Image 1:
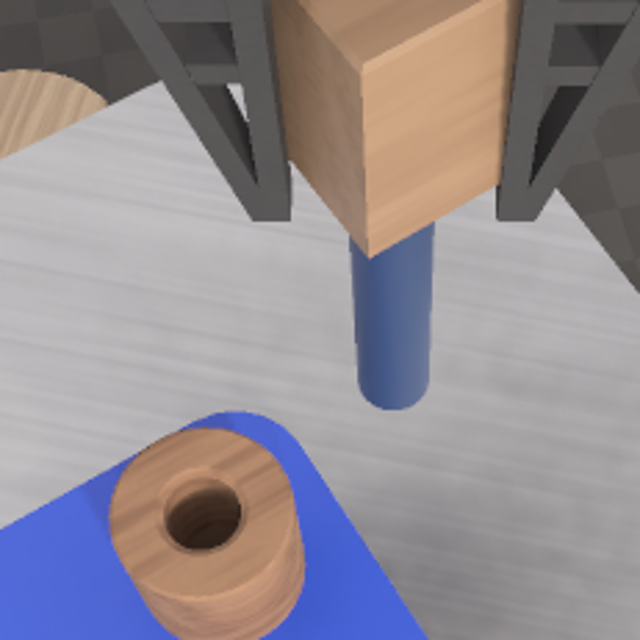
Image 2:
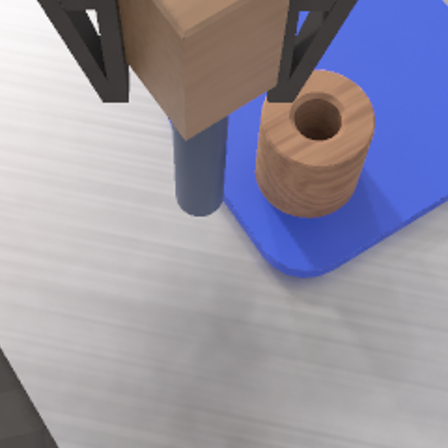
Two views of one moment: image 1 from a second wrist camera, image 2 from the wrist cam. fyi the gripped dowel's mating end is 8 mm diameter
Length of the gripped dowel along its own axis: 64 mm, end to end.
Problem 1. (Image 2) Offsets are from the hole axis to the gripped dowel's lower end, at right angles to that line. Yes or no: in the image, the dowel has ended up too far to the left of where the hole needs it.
Yes
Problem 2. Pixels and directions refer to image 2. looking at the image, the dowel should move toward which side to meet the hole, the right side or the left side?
the right side
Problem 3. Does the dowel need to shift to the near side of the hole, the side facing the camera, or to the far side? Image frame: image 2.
far
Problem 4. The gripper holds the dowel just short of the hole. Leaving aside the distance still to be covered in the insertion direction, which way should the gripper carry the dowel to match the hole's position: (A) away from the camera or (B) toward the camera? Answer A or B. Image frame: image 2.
A
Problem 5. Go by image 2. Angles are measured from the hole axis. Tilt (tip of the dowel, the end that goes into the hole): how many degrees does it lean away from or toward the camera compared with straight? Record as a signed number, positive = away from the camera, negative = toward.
3°
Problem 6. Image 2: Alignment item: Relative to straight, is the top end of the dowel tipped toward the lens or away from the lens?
The top end is tipped 3° toward the lens.
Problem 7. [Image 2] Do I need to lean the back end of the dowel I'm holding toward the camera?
No.
